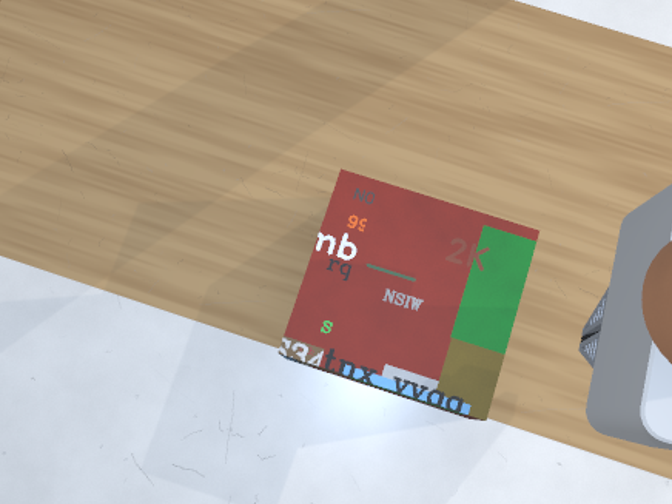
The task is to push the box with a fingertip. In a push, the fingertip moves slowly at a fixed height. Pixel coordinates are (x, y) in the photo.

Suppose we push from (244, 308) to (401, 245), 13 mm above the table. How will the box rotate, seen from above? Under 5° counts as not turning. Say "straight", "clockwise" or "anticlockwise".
clockwise
